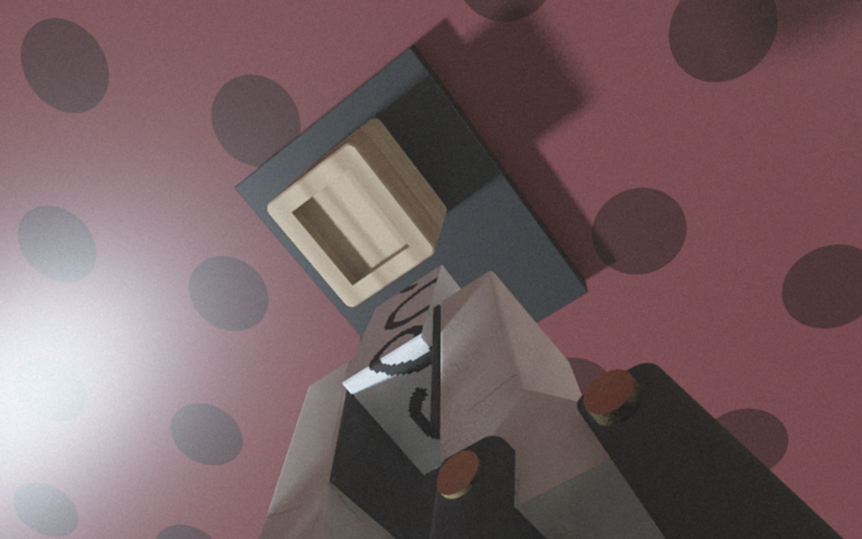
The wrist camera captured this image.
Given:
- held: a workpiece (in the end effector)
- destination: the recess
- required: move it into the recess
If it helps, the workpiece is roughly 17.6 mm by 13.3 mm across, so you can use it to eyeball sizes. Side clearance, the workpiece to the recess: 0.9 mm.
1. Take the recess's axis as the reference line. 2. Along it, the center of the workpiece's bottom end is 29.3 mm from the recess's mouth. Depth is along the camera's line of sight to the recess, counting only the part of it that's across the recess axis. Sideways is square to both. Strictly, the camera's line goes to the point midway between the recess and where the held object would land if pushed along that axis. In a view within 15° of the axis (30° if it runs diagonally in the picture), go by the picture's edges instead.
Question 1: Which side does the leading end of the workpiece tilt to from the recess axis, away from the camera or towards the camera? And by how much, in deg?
Towards, 0.9°
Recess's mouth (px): [350, 229]
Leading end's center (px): [441, 327]
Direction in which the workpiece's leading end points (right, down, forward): [0.13, -0.39, 0.91]
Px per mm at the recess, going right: 5.0
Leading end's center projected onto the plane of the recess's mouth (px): [456, 259]
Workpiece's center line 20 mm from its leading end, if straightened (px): [427, 395]
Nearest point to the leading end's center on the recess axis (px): [310, 289]
